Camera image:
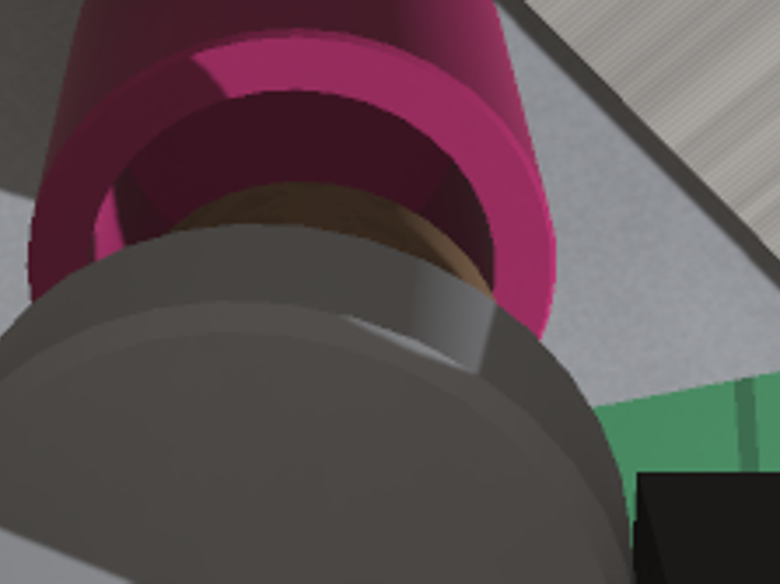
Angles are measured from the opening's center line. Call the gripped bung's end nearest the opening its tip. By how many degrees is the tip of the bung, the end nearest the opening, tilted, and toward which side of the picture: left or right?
7° to the right
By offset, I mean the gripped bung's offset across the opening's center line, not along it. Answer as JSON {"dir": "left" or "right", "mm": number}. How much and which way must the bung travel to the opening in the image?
{"dir": "left", "mm": 1}
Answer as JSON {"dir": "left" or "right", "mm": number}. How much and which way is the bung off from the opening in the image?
{"dir": "right", "mm": 1}
